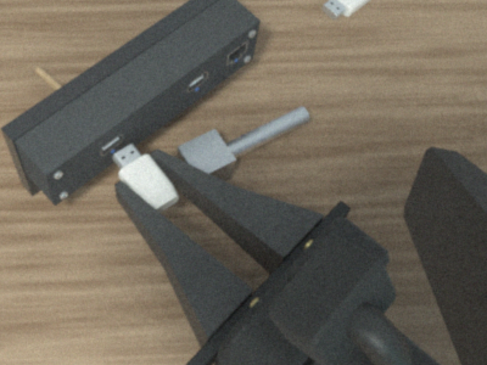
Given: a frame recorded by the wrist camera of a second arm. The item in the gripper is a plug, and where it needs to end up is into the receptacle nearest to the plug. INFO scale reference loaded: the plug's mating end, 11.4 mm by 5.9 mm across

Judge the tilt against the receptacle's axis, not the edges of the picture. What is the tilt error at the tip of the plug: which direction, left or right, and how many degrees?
Right, 6°
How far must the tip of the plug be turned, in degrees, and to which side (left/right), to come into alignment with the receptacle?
6 degrees, left
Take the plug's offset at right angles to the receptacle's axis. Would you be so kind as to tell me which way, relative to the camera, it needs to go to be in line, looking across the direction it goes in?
Toward the camera
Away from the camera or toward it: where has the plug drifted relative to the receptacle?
Away from it
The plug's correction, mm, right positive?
-1.5 mm
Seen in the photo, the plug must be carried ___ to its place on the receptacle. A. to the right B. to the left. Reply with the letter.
B
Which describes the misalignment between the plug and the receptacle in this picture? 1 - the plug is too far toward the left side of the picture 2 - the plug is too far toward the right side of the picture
2
